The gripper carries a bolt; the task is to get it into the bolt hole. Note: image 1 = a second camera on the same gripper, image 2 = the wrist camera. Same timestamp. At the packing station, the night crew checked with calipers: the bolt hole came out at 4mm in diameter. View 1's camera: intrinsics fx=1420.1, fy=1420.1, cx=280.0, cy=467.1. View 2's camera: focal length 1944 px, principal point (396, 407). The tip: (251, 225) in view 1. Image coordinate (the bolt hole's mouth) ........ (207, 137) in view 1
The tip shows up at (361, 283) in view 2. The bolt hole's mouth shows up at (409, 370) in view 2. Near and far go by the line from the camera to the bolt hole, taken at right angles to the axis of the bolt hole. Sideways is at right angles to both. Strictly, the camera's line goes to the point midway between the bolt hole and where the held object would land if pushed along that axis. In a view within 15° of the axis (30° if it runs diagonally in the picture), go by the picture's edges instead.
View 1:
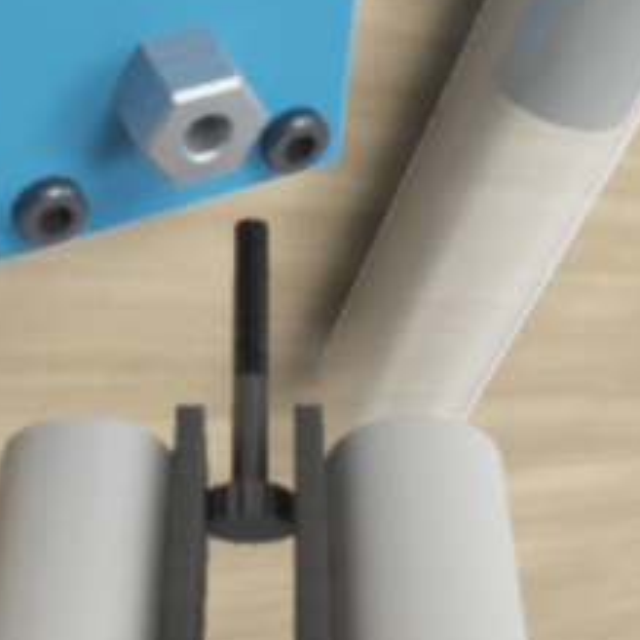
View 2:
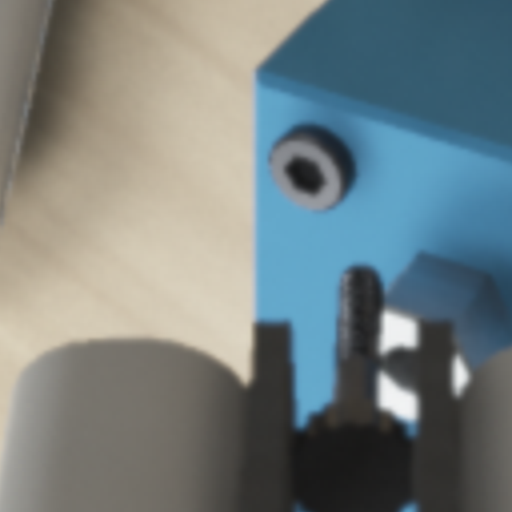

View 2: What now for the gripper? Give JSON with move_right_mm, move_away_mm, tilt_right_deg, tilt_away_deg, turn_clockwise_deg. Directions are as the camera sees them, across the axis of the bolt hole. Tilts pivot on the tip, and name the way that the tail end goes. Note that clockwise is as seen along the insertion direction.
{"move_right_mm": 6.2, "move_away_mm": 6.2, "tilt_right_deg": -15, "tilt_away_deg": 24, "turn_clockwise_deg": 0}
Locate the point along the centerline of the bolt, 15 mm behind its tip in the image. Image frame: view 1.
(250, 393)
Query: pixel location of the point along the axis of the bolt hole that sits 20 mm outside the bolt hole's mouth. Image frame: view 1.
(322, 318)
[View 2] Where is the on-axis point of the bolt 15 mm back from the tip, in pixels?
(357, 385)
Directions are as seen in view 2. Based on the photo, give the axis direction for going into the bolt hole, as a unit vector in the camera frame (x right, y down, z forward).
[0.43, -0.58, 0.69]
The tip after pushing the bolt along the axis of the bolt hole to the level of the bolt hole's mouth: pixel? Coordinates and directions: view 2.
(378, 262)
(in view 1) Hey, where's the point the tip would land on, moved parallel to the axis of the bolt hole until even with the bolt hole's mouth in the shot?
(238, 205)
